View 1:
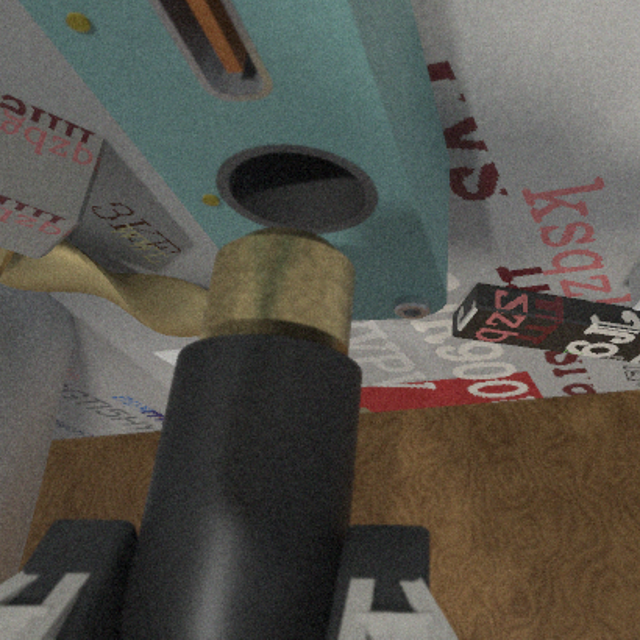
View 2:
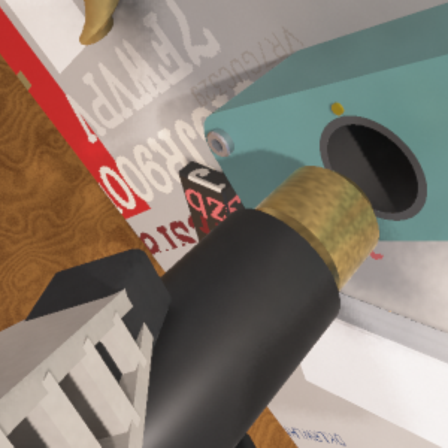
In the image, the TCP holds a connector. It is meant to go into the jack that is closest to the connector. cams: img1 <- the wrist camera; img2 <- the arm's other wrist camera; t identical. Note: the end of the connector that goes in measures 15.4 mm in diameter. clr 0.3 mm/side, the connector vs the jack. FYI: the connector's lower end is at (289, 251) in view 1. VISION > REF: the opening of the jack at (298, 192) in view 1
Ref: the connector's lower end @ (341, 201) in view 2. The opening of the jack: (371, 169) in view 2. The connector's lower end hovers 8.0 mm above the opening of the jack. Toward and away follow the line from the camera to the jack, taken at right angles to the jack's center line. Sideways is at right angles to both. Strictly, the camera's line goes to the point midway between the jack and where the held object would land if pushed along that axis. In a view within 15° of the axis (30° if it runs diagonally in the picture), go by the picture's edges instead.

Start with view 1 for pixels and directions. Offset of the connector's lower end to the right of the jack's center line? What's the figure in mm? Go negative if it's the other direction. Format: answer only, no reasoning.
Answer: 0
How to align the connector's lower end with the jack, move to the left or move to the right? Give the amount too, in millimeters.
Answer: 0 mm
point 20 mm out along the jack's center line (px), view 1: (275, 351)
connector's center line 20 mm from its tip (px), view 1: (263, 427)
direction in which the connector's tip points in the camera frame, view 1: [0.02, -0.85, 0.53]
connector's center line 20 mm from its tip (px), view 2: (248, 301)
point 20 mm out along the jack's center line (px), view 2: (289, 257)
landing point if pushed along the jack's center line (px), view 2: (371, 169)
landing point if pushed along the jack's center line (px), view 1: (297, 192)
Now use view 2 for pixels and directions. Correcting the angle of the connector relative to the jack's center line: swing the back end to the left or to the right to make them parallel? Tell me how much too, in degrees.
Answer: 0 degrees
